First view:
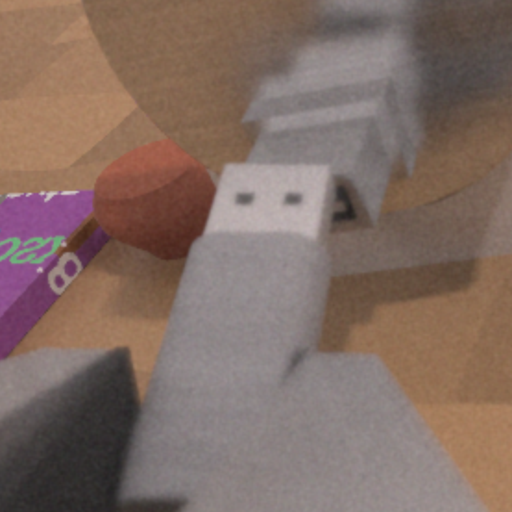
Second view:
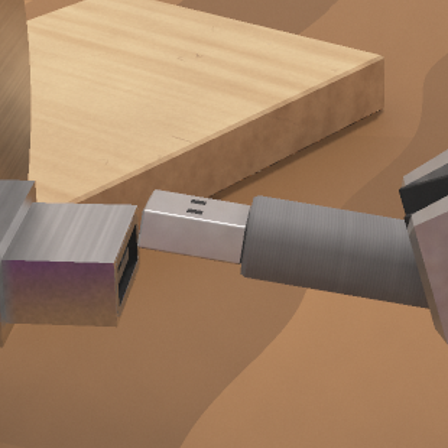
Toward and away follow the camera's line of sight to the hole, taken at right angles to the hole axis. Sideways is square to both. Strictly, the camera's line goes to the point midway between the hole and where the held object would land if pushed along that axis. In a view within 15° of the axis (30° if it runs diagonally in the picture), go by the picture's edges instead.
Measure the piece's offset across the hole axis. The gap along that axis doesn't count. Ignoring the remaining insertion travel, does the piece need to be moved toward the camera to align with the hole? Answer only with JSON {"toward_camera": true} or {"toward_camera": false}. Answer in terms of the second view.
{"toward_camera": false}
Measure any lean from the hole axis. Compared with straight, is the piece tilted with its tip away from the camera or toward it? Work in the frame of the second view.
It's tilted with its tip toward the camera.
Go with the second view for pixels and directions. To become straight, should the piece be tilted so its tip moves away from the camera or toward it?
It should be tilted so its tip moves away from the camera.
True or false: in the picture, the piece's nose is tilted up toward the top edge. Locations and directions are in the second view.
True
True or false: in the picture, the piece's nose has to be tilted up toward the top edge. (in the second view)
False
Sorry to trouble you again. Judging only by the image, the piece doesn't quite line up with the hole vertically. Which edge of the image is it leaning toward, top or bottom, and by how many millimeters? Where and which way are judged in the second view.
Top, 5.5 mm
